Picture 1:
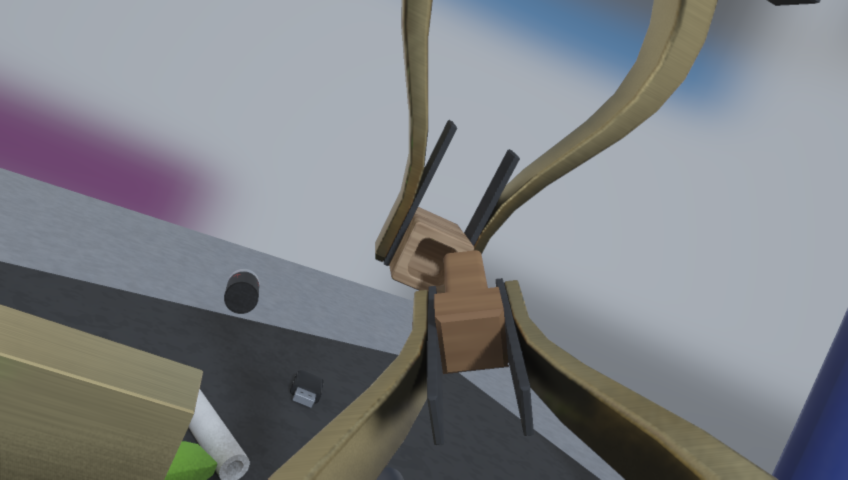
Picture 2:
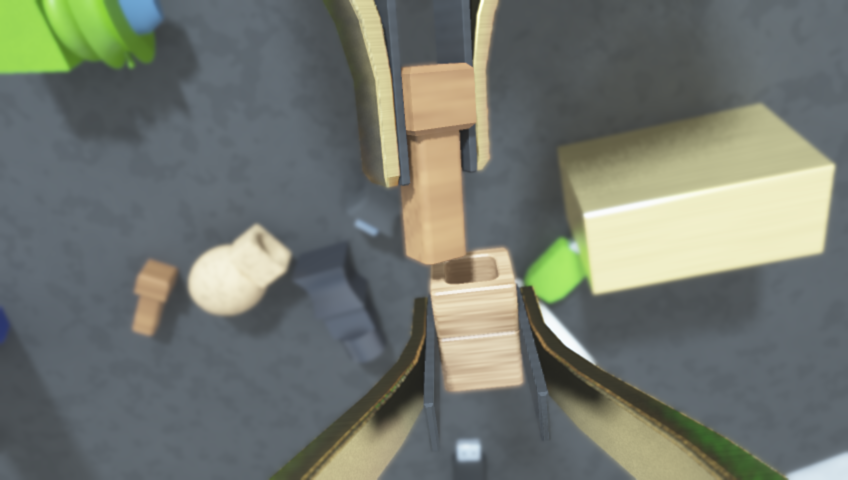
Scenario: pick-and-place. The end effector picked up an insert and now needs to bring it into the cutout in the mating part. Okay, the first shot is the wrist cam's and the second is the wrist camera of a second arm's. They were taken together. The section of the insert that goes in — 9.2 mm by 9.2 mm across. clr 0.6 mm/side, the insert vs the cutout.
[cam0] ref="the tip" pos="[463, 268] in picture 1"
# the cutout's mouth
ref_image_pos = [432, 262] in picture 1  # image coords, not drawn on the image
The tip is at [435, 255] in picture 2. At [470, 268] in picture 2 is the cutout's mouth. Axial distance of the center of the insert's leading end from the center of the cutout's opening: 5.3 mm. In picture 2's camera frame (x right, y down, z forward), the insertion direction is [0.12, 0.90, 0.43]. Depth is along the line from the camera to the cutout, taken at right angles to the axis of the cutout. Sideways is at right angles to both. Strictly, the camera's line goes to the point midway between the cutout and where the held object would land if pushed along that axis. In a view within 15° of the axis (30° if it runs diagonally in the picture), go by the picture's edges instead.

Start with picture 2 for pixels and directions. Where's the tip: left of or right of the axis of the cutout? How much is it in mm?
left, 6.4 mm
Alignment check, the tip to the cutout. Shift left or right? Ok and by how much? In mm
right, 6.4 mm
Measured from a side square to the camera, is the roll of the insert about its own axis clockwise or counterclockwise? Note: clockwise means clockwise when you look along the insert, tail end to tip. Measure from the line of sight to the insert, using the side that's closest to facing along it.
counterclockwise
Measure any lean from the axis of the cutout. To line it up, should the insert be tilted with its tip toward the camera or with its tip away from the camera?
Tilt it 9° with its tip away from the camera.
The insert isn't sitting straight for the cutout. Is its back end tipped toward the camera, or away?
Away
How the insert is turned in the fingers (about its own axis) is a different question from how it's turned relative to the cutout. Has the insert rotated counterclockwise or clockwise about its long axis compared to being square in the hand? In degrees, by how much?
0°
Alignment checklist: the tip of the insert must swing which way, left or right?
right
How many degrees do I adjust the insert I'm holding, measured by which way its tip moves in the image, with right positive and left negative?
3°
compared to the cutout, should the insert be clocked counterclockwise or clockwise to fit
clockwise
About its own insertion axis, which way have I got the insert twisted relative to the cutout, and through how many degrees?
Counterclockwise, through 33 degrees.
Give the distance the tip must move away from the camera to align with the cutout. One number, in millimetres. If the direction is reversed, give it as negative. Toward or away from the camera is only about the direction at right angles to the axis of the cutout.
2.6
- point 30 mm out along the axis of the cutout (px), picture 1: [450, 305]
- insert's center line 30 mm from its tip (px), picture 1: [471, 331]
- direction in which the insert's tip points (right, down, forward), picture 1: [0.00, -0.36, 0.93]
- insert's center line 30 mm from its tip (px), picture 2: [424, 94]
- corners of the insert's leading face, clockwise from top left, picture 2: [403, 255], [442, 245], [469, 255], [428, 266]
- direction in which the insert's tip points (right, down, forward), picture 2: [0.07, 0.96, 0.28]
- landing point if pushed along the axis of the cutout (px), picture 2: [439, 279]
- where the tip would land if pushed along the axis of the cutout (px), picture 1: [460, 262]
